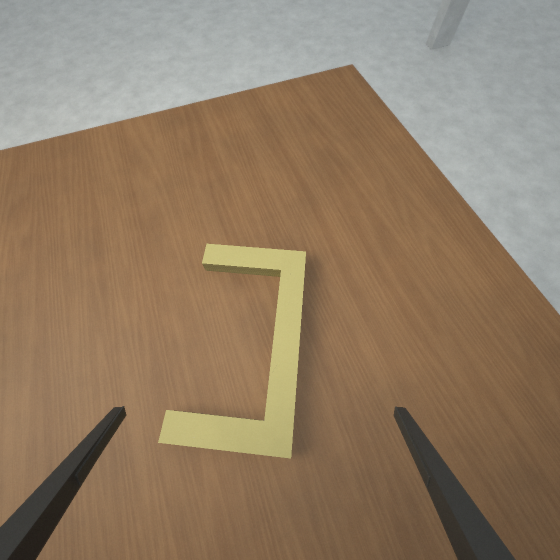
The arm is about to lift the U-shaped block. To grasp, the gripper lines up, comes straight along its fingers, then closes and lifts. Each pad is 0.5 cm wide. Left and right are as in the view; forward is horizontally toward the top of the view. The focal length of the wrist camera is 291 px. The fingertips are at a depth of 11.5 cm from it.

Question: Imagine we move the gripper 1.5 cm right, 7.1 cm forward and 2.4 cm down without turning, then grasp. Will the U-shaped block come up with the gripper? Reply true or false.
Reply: false

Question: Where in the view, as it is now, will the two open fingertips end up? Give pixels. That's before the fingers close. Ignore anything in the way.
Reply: (199, 275) and (384, 274)

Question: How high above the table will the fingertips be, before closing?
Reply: 3.3 cm

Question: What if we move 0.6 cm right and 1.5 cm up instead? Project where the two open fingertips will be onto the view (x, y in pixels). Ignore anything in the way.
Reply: (122, 409) and (426, 410)

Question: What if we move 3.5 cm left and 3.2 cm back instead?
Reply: (6, 510) and (308, 512)

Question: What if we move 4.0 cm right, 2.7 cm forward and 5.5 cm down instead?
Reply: (245, 362) and (421, 362)

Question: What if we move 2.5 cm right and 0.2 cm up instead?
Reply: (185, 410) and (460, 410)

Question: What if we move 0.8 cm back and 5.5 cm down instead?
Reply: (171, 429) and (362, 429)

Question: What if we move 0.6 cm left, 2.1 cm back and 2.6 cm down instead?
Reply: (130, 464) and (369, 465)

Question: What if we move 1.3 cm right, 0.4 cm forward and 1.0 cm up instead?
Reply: (149, 397) and (435, 397)
